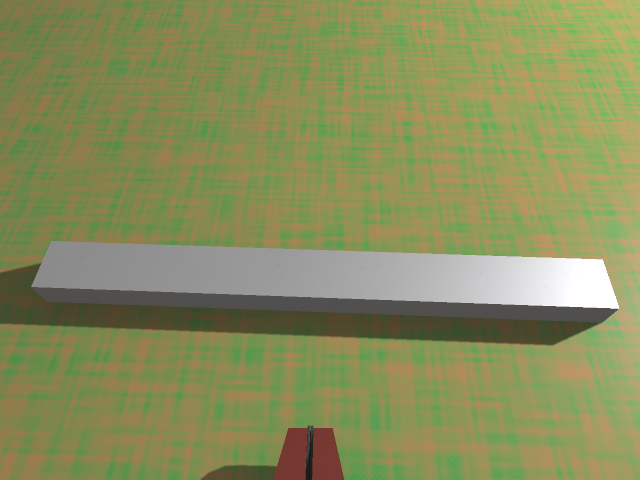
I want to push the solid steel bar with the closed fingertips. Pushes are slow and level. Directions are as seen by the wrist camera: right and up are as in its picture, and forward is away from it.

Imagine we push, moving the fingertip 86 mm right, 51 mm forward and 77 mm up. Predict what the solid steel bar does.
It slides, and turns counterclockwise by about 20° (seen from above).
